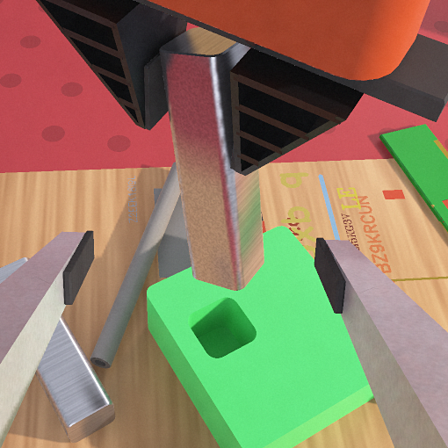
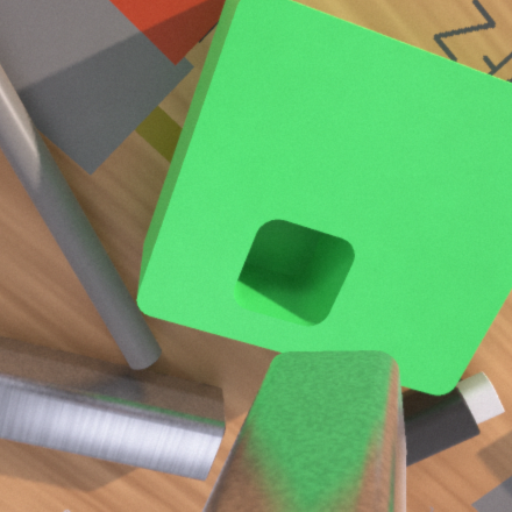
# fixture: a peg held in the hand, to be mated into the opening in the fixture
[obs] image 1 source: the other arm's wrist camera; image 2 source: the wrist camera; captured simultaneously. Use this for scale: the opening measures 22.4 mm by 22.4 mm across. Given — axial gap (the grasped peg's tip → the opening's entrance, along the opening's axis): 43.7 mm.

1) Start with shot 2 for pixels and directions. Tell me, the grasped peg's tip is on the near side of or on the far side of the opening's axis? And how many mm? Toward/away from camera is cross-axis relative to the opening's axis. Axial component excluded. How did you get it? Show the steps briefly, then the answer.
Shot 2: tip at [337, 409], opening at [293, 274]
Shot 1: tip at [228, 268], opening at [222, 326]
Let g be the gap along the axis, d the offset away from shot 2's camera, and s the offset to the right in shot 2
s ≈ -0.6 mm
In shot 2 it looks 21.9 mm out along the axis: 0.47 g + 0.88 d = 21.9
In shot 1 it looks 19.7 mm out along the axis: 0.48 g - 0.86 d - 0.17 s = 19.7
Solving: g = 43.6 mm, d = 1.6 mm
Answer: 1.6 mm to the far side
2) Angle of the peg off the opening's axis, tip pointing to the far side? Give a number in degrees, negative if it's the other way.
15
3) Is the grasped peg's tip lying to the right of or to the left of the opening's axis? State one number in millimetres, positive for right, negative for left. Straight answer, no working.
-0.6
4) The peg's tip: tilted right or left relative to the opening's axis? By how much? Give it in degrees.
15° right
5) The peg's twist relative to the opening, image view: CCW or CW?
CCW
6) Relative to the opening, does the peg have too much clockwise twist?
No.
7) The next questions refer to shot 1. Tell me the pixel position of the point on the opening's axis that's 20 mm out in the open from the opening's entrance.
[226, 301]
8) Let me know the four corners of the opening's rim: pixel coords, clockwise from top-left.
[183, 317], [230, 293], [261, 336], [212, 362]
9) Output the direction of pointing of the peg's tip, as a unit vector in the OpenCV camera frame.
[0.11, 0.81, 0.57]
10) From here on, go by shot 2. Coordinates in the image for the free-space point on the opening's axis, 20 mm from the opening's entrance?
[310, 322]
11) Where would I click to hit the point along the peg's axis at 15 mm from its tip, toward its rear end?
[325, 463]
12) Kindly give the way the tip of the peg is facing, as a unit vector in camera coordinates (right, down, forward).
[0.28, -0.24, 0.93]
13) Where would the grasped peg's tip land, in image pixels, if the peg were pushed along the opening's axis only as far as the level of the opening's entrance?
[293, 281]
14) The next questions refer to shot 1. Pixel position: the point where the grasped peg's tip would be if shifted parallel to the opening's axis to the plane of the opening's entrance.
[219, 329]
